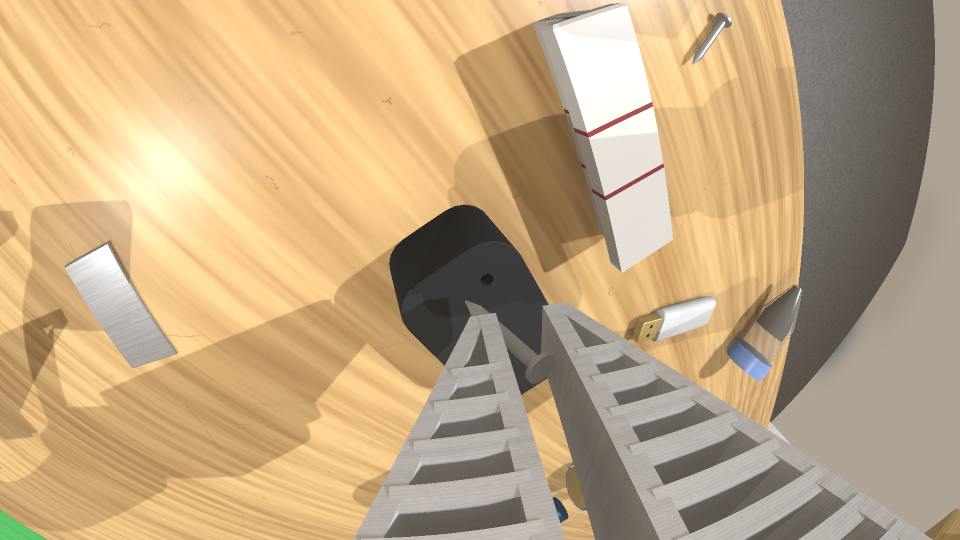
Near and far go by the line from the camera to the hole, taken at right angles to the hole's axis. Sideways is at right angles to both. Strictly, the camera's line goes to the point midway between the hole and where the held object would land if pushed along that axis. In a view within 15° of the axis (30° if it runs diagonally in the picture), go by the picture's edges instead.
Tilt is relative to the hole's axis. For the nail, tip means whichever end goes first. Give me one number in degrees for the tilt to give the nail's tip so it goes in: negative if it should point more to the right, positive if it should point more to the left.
-15°
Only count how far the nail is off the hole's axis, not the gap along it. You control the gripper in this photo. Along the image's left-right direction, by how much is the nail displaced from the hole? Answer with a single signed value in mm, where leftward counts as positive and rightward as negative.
+6.9 mm
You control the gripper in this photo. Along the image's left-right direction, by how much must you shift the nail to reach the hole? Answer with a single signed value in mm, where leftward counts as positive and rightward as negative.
-6.9 mm
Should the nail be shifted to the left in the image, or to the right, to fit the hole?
It should be shifted to the right.
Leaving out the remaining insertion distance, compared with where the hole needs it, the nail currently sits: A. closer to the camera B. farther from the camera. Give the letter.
A
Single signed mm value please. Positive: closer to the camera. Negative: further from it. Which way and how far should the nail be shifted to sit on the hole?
-4.1
